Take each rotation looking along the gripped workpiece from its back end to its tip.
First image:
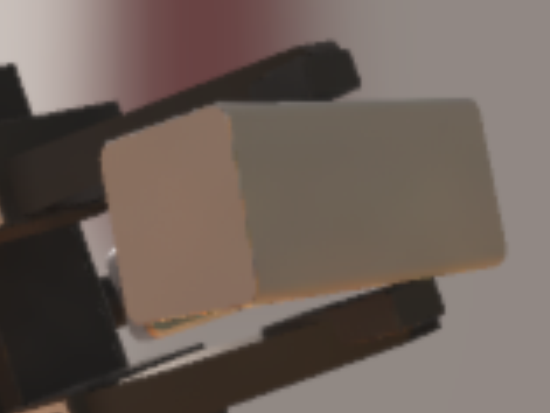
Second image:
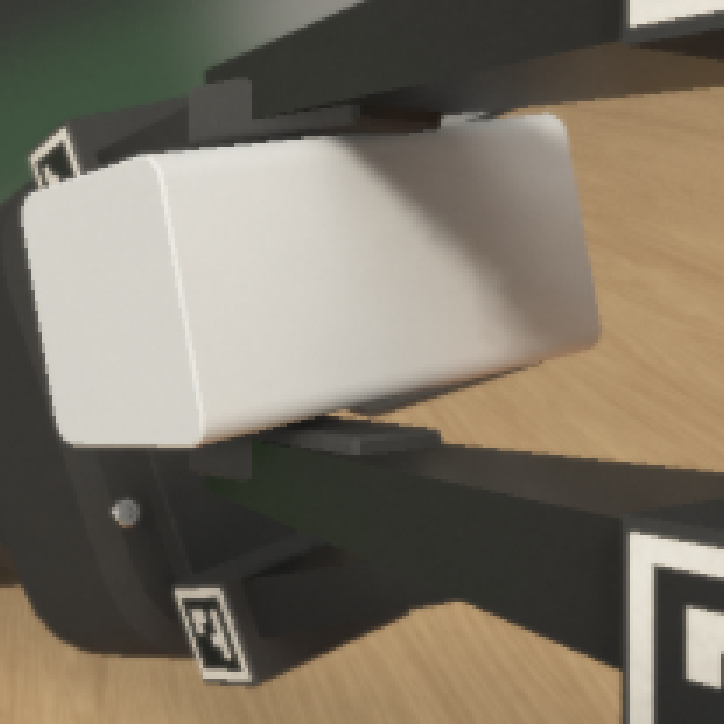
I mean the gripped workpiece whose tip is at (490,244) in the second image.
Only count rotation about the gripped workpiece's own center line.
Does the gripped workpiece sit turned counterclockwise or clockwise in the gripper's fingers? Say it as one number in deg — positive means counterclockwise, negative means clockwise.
6.0

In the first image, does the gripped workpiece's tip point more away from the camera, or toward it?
Toward

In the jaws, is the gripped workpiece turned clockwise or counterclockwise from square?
Counterclockwise
